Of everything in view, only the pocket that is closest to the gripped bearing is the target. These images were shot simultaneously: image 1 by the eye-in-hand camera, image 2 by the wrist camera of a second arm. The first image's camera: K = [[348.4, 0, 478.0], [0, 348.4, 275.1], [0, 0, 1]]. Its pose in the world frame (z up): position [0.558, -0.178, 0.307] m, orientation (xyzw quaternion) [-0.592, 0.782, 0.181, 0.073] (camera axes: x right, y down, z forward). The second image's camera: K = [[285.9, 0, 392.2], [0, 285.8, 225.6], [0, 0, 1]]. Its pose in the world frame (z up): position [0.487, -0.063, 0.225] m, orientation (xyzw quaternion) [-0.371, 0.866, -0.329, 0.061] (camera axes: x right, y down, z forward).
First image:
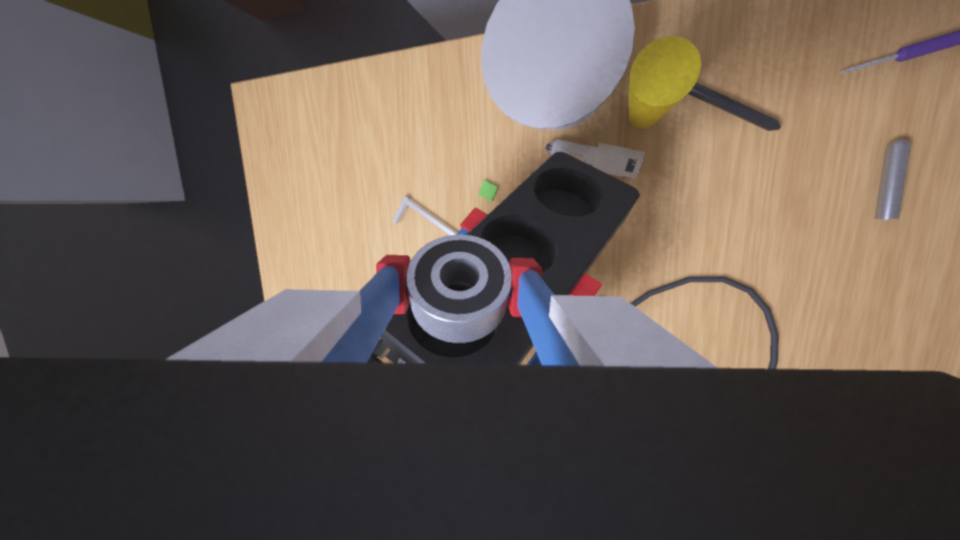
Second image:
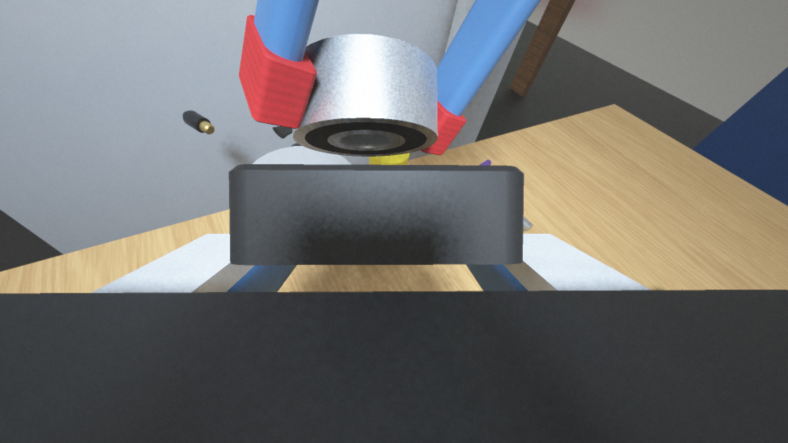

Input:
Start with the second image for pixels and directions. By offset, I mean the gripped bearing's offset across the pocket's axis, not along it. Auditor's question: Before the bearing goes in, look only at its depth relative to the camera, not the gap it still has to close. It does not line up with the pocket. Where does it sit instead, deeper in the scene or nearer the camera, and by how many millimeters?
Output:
Deeper in the scene, 2.3 mm
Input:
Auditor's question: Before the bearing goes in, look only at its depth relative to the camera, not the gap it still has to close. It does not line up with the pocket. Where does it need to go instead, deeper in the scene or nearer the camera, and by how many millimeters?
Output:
Nearer the camera, 2.3 mm
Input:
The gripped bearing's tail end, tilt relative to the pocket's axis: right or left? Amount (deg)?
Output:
left, 1 degree
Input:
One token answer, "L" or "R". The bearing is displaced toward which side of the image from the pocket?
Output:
R
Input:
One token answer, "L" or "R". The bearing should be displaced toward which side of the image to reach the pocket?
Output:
L
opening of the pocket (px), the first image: (453, 313)
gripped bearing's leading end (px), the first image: (459, 298)
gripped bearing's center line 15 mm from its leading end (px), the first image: (459, 278)
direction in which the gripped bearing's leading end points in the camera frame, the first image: [-0.05, 0.56, 0.83]
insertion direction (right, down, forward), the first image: [-0.06, 0.55, 0.83]
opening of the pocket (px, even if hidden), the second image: (362, 181)
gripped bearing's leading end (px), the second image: (366, 141)
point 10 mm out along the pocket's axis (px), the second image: (362, 145)
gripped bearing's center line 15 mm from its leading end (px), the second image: (366, 89)
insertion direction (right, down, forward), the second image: [0.00, 1.00, 0.03]
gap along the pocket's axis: 11.6 mm
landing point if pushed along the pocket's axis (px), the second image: (367, 182)
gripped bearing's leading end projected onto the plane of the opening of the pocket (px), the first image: (458, 311)
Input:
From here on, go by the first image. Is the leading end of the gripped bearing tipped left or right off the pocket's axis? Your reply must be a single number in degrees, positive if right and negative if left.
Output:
1
